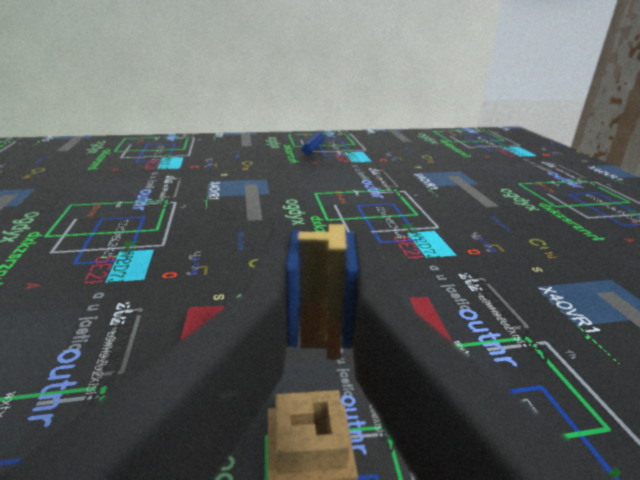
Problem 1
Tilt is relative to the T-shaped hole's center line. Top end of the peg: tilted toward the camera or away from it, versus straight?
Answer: Toward

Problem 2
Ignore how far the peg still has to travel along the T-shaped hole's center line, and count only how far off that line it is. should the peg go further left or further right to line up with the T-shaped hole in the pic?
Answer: further left

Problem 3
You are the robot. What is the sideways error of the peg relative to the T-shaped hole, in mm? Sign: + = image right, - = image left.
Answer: +1.8 mm

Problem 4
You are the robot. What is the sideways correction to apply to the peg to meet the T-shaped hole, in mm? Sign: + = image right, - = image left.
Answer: -1.8 mm

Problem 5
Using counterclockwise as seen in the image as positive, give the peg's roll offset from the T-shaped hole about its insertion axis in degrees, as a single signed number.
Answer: -7

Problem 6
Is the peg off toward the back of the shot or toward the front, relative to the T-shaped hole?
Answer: Toward the back
